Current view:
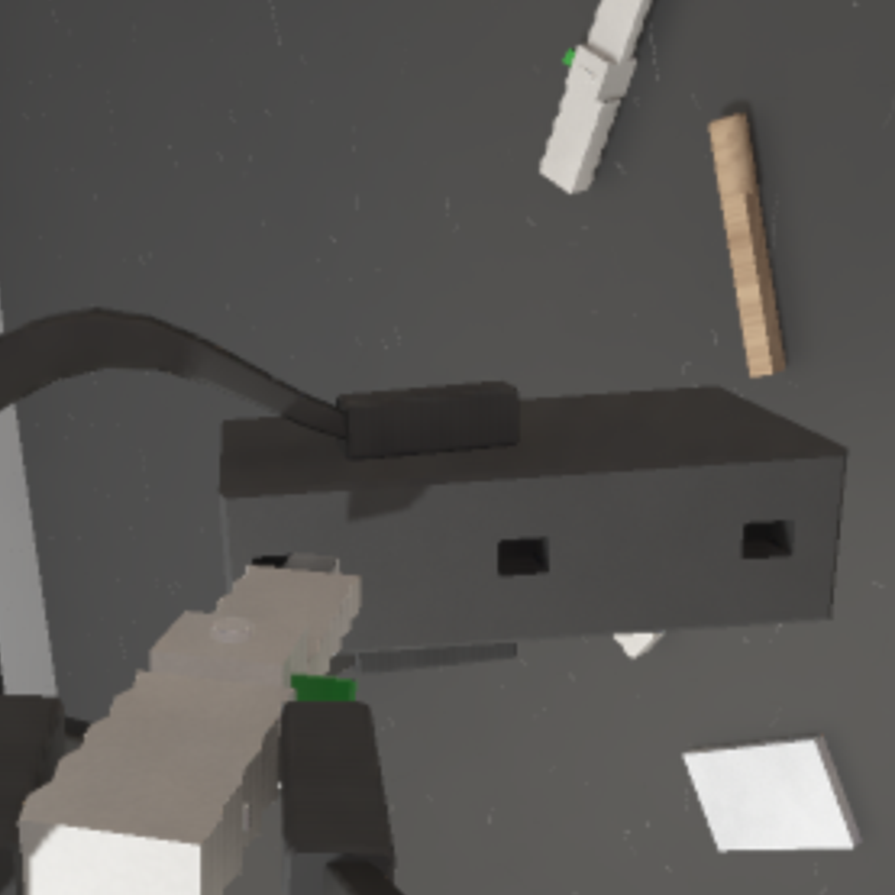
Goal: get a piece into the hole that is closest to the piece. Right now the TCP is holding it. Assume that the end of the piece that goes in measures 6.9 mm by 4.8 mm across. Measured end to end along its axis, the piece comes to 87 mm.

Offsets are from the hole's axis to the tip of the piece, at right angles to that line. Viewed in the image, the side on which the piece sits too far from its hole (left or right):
Right
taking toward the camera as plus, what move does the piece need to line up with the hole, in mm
-2.0 mm
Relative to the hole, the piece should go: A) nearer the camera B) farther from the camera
B
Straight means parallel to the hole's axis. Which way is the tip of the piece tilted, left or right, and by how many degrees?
Right, 15 degrees
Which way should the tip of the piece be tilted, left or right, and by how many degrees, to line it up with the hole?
Left, 15 degrees
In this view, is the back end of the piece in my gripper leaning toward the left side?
Yes
